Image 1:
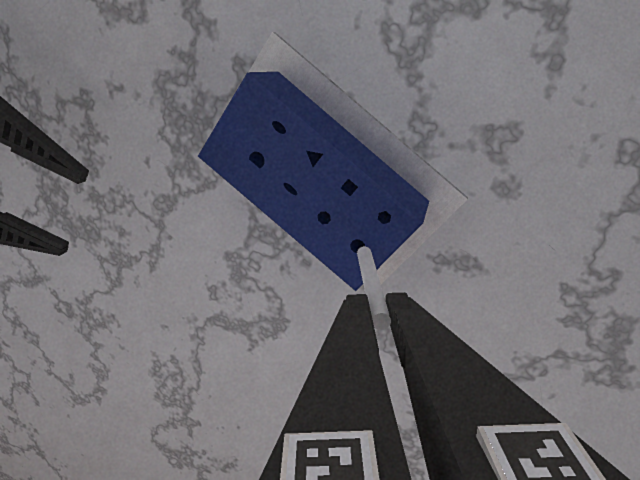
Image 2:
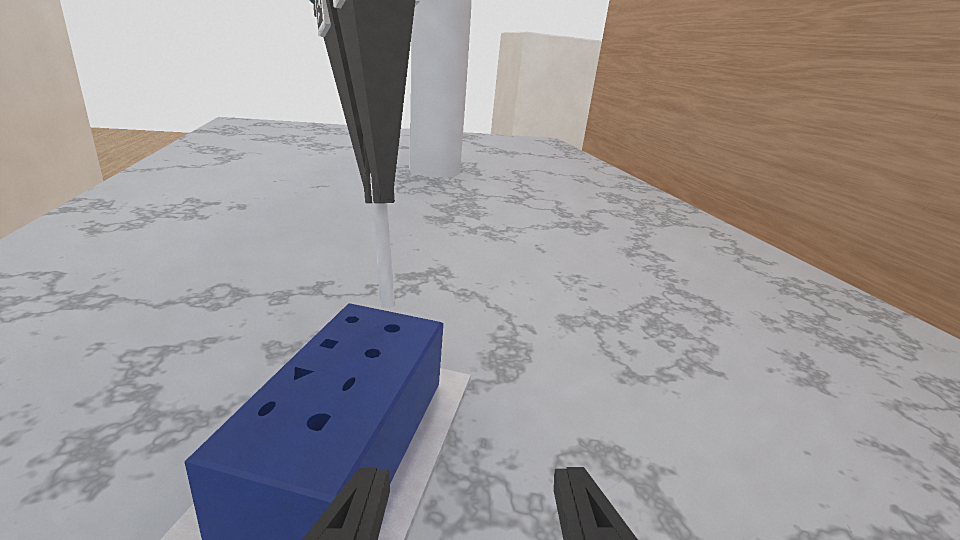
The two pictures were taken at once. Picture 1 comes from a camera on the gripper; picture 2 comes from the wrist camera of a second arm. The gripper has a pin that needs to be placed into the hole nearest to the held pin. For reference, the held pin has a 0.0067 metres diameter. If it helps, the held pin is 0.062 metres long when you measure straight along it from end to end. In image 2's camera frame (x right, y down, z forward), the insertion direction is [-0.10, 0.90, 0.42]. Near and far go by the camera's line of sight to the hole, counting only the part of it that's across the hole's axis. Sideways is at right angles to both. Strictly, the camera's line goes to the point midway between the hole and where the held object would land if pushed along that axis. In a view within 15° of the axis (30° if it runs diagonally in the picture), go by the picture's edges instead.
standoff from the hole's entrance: 9.2 mm
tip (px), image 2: (387, 306)
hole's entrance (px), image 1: (357, 246)
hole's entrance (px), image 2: (392, 328)
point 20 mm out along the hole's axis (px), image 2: (393, 290)
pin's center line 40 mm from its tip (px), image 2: (381, 221)
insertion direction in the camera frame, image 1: [0.29, -0.35, 0.89]
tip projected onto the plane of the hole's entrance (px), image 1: (368, 246)
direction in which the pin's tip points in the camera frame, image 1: [0.00, -0.35, 0.94]
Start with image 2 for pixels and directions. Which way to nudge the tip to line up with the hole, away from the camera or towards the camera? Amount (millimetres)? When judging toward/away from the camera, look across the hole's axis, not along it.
towards, 4.8 mm
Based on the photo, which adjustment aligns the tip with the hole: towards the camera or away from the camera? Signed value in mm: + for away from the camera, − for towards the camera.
-4.8
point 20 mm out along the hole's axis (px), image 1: (347, 262)
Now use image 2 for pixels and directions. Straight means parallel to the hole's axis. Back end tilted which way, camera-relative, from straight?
Away from the camera.
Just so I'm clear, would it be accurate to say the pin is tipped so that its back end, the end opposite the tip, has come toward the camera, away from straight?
No
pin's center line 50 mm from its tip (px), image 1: (377, 304)
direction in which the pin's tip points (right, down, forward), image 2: [0.05, 0.99, 0.17]
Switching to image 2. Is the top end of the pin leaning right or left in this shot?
Left.
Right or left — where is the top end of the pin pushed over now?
It is pushed over to the left.
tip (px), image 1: (364, 253)
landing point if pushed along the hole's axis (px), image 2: (387, 322)
